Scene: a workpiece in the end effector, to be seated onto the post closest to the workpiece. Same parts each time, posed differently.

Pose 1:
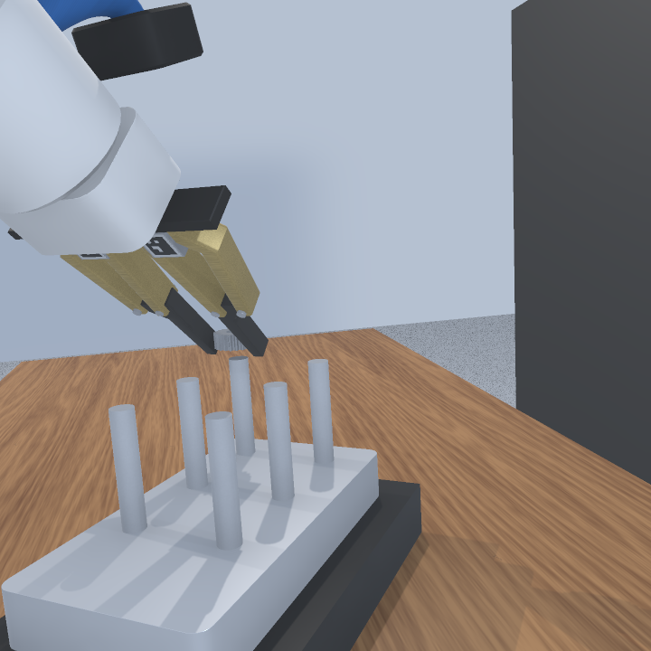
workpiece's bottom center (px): [237, 346]
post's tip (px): [238, 358]
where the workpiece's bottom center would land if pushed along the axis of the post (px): [238, 358]
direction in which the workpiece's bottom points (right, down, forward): [0.06, 0.98, 0.17]
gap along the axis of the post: 7 mm

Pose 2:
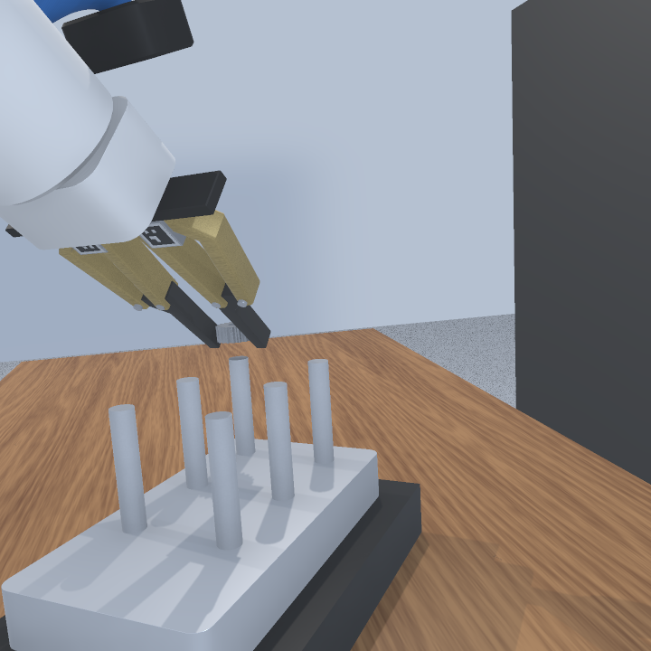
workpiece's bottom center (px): [240, 339]
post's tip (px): [238, 358]
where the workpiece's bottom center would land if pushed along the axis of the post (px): [241, 358]
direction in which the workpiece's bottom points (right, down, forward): [0.10, 0.98, 0.15]
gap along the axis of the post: 11 mm

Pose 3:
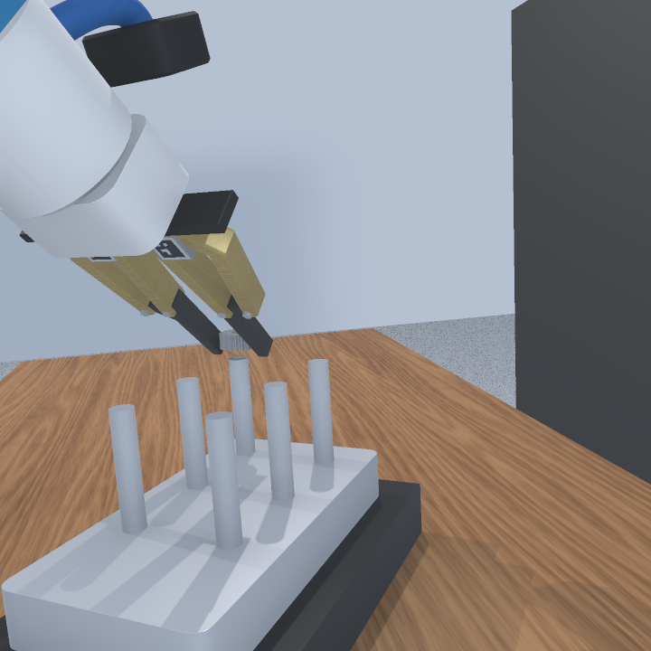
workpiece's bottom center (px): [242, 346]
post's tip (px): [238, 358]
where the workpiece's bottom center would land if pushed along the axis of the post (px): [243, 355]
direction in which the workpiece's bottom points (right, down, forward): [0.06, 0.98, 0.17]
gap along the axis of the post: 5 mm

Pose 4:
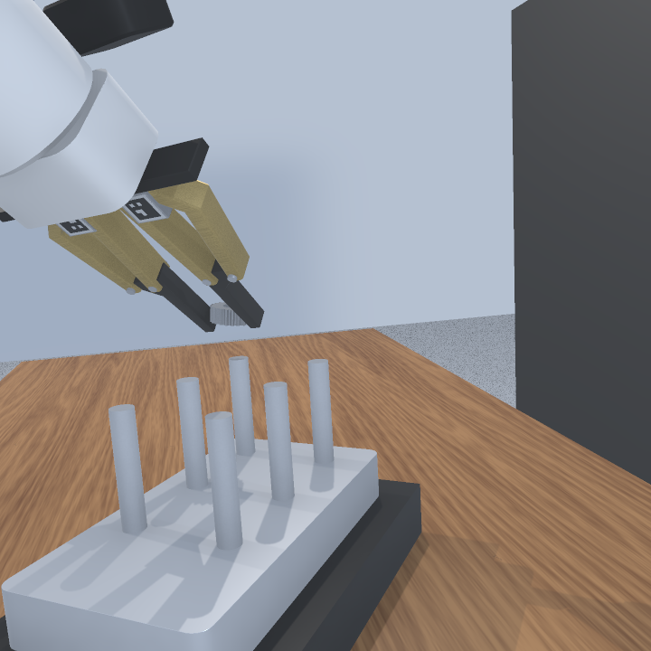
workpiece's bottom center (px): [232, 321]
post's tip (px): [238, 358]
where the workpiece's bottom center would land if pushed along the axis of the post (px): [235, 357]
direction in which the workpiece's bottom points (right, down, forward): [-0.05, 0.98, 0.22]
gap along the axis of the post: 21 mm

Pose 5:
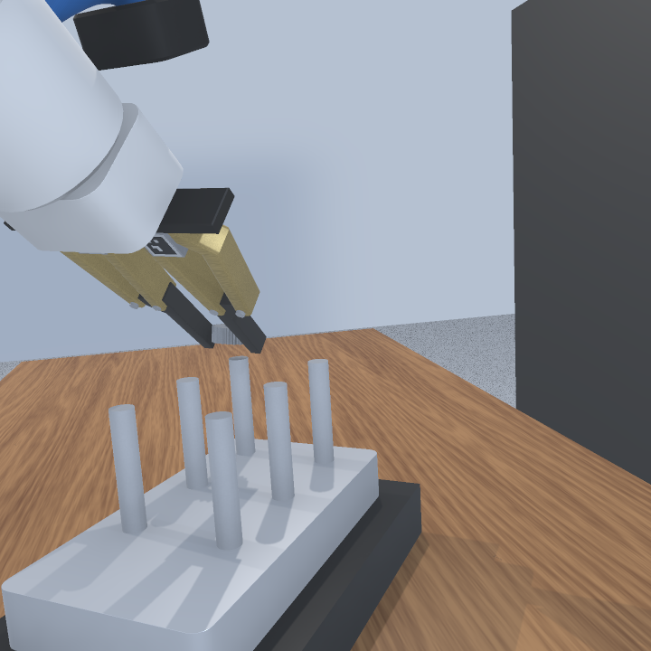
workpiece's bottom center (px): [234, 341]
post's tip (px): [238, 358]
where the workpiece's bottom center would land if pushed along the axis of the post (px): [236, 359]
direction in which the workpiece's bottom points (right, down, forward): [-0.03, 0.99, 0.12]
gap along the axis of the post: 10 mm

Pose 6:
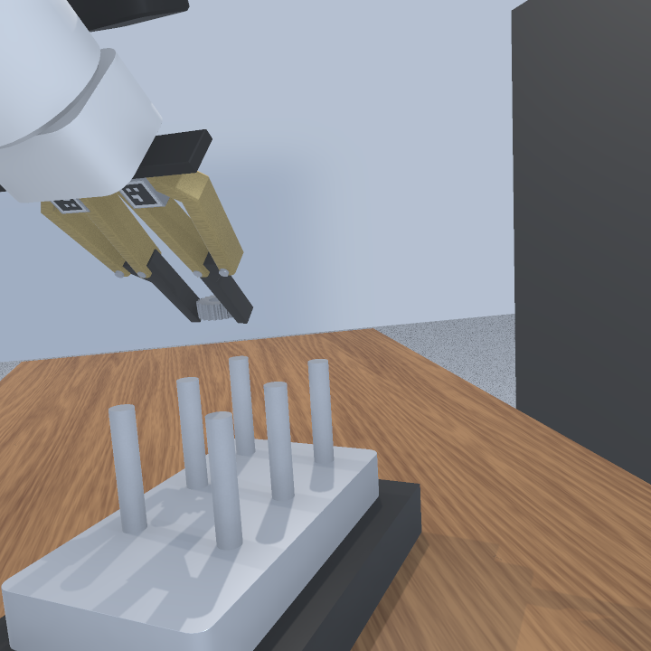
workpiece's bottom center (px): [221, 314]
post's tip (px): [238, 358]
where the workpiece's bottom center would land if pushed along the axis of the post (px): [225, 360]
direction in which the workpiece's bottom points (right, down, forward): [0.11, 0.95, 0.28]
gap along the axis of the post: 26 mm

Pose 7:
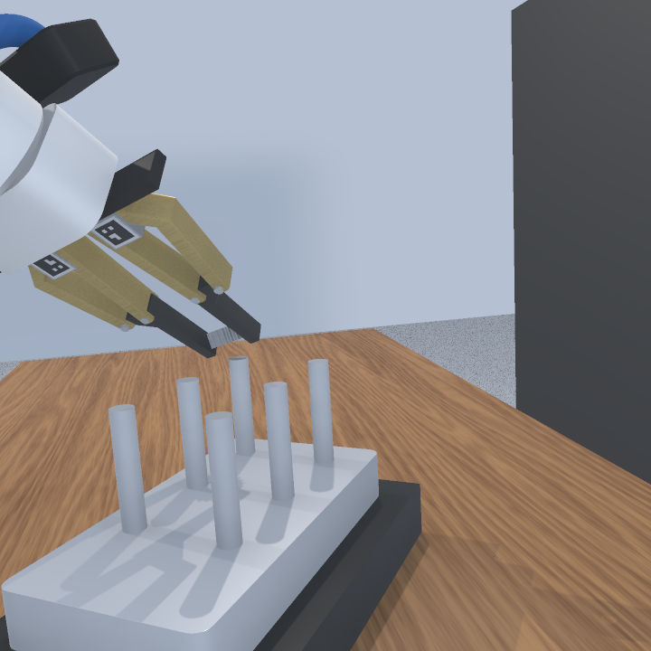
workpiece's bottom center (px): [233, 341]
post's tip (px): [238, 358]
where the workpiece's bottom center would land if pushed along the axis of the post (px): [234, 359]
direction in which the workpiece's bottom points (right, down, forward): [0.34, 0.94, 0.03]
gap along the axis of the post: 10 mm

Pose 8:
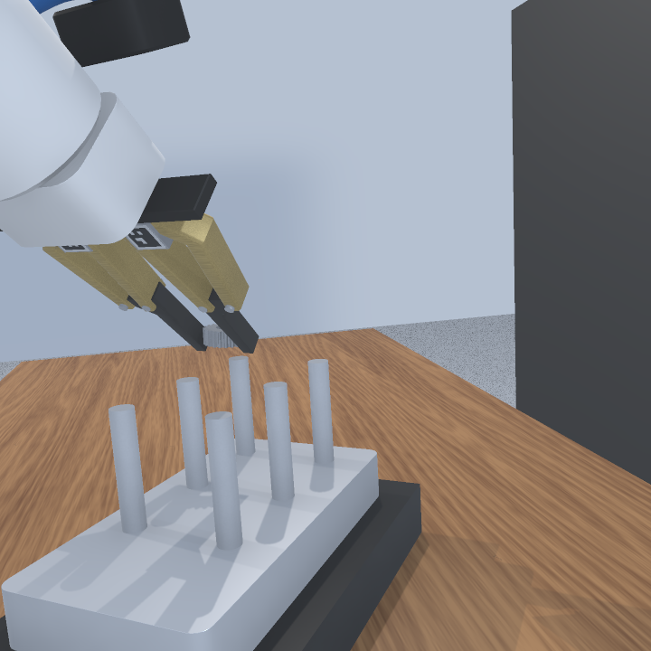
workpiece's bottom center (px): [226, 342]
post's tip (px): [238, 358]
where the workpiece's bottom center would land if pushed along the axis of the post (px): [228, 362]
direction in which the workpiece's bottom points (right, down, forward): [0.00, 0.98, 0.20]
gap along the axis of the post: 11 mm
